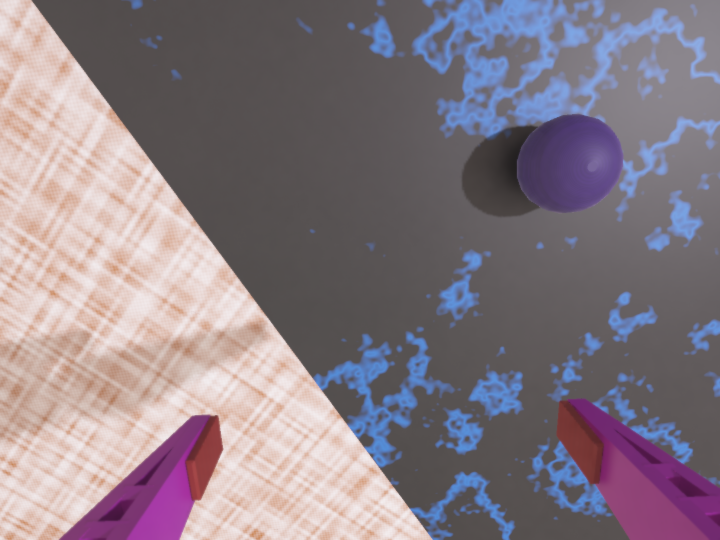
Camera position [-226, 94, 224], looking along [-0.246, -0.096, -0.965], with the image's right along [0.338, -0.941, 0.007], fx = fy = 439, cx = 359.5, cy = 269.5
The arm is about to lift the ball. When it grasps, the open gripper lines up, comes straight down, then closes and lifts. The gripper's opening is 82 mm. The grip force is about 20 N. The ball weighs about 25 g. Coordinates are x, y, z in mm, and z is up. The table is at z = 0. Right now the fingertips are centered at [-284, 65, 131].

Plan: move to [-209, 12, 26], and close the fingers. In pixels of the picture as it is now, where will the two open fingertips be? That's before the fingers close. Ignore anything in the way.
[452, 181] and [636, 173]

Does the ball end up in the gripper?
Yes

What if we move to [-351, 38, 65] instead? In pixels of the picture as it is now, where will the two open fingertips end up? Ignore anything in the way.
[287, 482] and [477, 474]

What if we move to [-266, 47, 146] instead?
[306, 429] and [708, 412]

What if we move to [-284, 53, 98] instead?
[287, 378] and [543, 367]

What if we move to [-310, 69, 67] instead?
[242, 382] and [447, 373]
